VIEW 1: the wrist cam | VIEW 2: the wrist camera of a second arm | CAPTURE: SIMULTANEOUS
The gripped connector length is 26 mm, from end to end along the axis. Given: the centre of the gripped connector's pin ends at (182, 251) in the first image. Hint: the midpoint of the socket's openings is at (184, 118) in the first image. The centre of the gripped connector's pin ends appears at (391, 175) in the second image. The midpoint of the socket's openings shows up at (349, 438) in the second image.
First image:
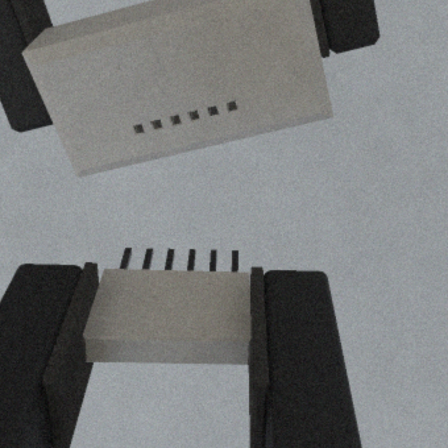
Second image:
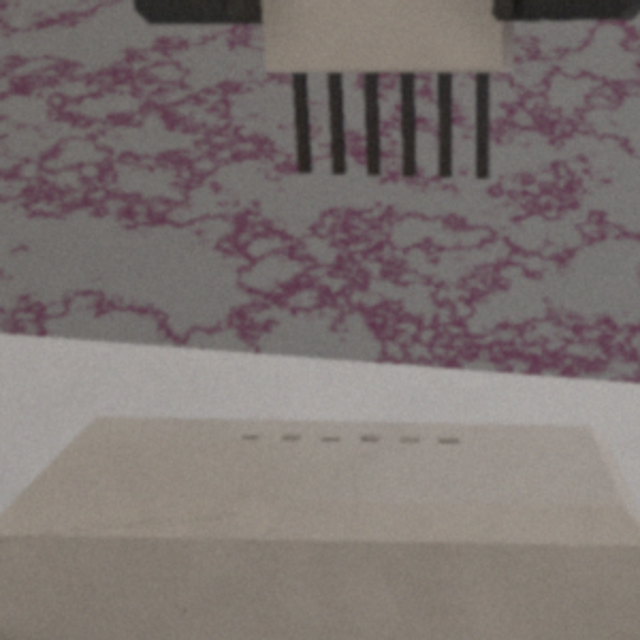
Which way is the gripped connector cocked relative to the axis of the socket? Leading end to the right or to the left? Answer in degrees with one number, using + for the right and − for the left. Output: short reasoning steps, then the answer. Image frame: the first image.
Leading end at (182, 251)
20 mm back along its center line: (171, 325)
If it were straight, that would be at (168, 329)
The difference has a component of 2.2 px to the right
At about 7.17 px/mm, that's 2.2 / 7.17 = 0.3 mm
Its rear end leans asin(0.3 / 20) = 1° that way, so its leading end points to the left
=> -1
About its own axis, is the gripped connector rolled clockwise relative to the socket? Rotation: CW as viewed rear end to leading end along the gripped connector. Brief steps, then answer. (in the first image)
Across its leading end, its midline runs from (125, 250) to (238, 253)
Matched to the socket, that would run from (128, 264) to (236, 239)
So it's rolled about 17° clockwise
=> Yes
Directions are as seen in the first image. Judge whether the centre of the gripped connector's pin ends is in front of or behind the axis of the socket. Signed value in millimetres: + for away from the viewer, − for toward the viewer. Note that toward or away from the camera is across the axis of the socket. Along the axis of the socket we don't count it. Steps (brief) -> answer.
The first image: leading end at (182, 251), socket at (184, 118)
The second image: leading end at (391, 175), socket at (349, 438)
Let g be the gap along the axis, d the offset away from the first image's camera, and s the offset to the right in the first image
s ≈ 4.1 mm
In the first image it looks 21.2 mm out along the axis: 0.38 g + 0.92 d - 0.04 s = 21.2
In the second image it looks 24.4 mm out along the axis: 0.95 g + 0.26 d + 0.17 s = 24.4
Solving: g = 21.0 mm, d = 14.6 mm
=> 14.6
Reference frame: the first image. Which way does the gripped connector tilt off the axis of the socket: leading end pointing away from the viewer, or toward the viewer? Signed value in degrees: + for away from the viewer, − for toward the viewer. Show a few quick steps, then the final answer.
If it were straight, the gripped connector would be seen about 34° from end-on
It's seen about 31° from end-on
Its rear end leans 34 - 31 = 3° toward the viewer, so its leading end points away from the viewer
=> 3
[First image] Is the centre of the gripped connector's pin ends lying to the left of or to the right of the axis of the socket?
Right
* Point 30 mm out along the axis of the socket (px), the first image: (165, 198)
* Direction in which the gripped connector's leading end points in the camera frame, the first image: [-0.03, -0.52, 0.86]
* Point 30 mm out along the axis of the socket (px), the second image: (345, 71)
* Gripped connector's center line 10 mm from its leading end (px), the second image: (388, 59)
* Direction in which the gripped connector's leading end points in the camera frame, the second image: [0.01, 0.91, 0.40]
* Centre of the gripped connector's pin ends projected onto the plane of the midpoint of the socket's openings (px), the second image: (391, 393)
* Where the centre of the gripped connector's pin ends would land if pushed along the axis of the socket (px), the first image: (192, 191)
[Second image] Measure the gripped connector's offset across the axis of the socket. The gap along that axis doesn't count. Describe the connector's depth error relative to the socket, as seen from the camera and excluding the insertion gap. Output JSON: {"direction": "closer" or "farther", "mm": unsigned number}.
{"direction": "farther", "mm": 14.4}
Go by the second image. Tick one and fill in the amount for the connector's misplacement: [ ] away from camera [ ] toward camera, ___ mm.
Away from camera, 14.4 mm
